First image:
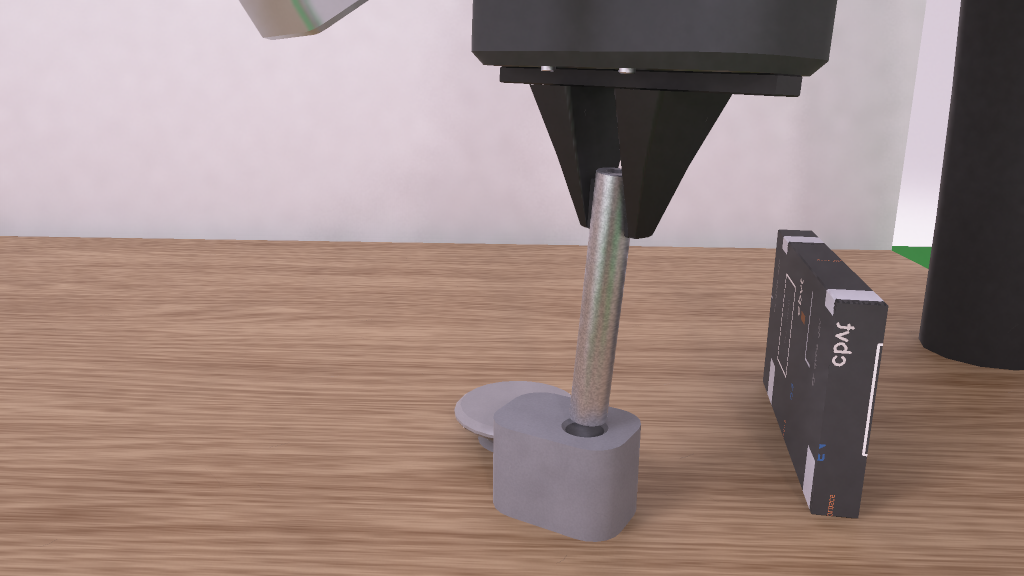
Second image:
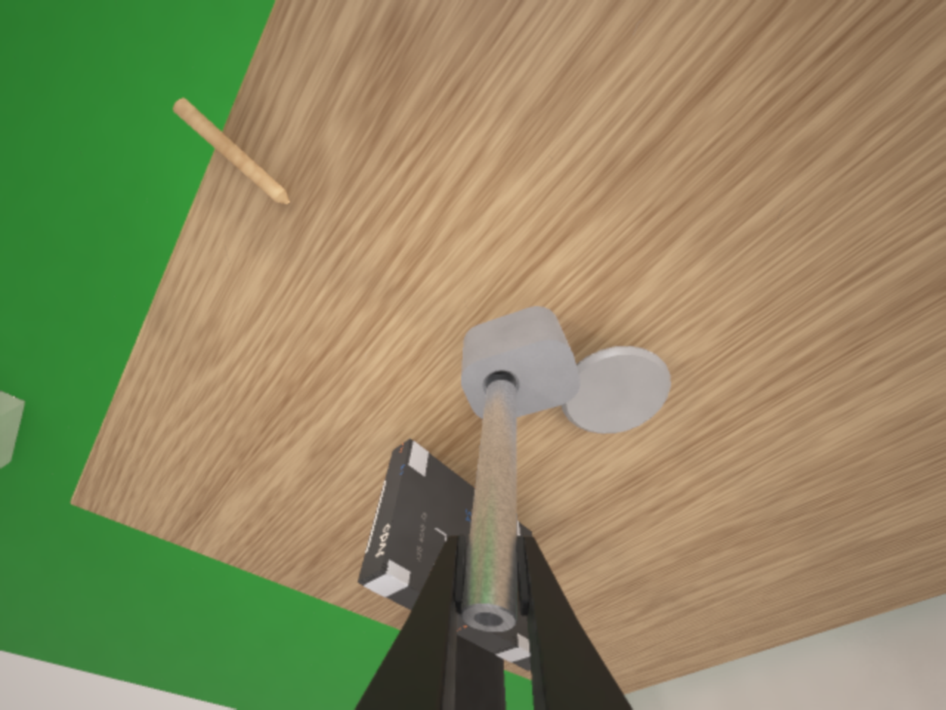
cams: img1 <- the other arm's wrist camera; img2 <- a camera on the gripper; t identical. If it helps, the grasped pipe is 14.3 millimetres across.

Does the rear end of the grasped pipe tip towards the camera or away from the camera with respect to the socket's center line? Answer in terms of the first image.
towards
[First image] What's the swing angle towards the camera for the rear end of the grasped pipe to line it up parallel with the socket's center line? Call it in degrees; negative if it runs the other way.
-3
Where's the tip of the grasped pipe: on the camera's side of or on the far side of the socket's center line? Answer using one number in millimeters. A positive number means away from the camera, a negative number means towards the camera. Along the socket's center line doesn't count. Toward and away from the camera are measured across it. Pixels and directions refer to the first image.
1
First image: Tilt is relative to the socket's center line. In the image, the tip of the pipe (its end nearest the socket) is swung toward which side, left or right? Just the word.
left
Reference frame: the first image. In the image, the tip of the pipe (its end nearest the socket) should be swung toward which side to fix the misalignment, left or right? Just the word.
right
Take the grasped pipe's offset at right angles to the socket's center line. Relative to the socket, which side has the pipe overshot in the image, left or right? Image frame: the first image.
Right
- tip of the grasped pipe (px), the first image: [587, 416]
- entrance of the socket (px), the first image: [584, 426]
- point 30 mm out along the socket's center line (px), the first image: [587, 351]
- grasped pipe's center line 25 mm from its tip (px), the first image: [595, 356]
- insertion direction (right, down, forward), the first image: [-0.01, 0.97, 0.26]
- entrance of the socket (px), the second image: [501, 385]
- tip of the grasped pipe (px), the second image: [501, 392]
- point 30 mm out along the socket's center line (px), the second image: [505, 428]
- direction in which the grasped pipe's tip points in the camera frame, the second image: [0.11, -0.53, 0.84]
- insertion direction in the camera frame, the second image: [0.02, -0.52, 0.85]
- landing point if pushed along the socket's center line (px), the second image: [501, 387]
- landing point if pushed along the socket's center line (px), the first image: [587, 425]
